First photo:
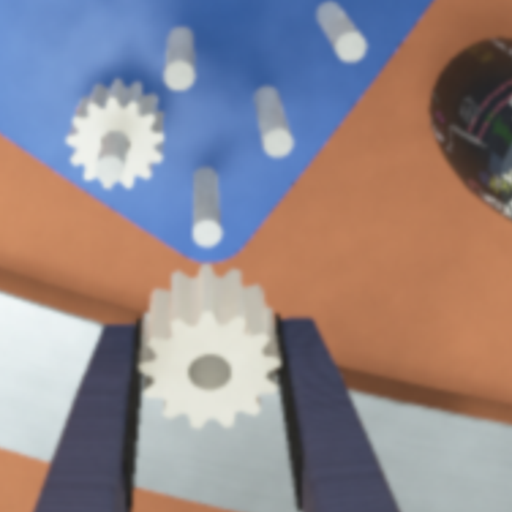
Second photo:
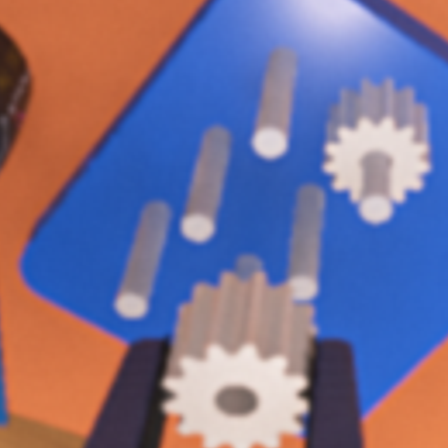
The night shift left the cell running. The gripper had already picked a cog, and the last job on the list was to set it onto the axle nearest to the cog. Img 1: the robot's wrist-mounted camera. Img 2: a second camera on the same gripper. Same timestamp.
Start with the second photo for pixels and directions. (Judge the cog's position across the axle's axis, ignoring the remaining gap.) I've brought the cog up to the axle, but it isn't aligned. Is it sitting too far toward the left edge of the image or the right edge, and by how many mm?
The right edge, 1.0 mm

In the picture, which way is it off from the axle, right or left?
right

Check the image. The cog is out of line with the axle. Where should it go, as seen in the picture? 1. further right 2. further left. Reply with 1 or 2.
2

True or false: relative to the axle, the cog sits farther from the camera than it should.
True

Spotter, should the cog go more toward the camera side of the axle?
Yes
